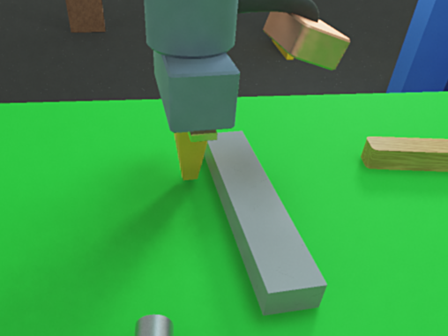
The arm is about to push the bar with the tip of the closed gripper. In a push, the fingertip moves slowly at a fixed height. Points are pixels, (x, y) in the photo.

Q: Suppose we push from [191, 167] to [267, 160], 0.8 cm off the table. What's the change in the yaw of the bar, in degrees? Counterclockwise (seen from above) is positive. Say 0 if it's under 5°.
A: -31
